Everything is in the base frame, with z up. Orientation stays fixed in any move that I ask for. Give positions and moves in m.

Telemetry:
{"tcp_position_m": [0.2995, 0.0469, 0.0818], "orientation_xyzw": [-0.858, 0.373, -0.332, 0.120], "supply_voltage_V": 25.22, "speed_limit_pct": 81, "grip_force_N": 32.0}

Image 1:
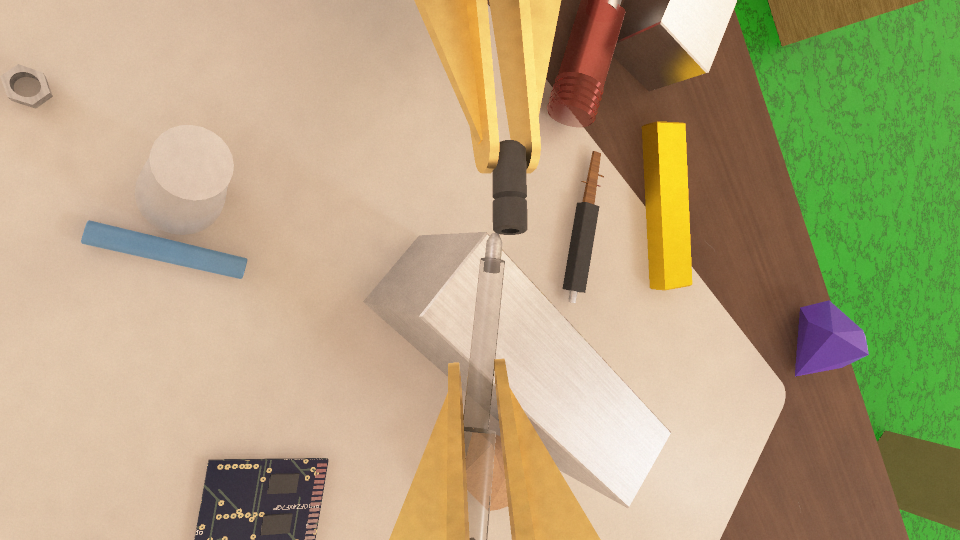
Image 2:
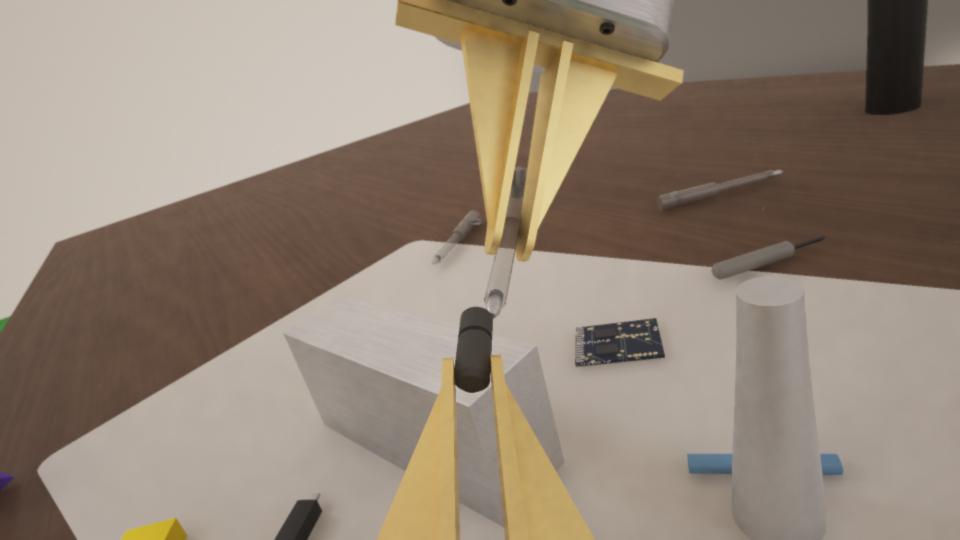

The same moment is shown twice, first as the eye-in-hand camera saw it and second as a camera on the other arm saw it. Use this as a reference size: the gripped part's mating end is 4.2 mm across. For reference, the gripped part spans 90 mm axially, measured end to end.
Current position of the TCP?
[0.2995, 0.0469, 0.0818]
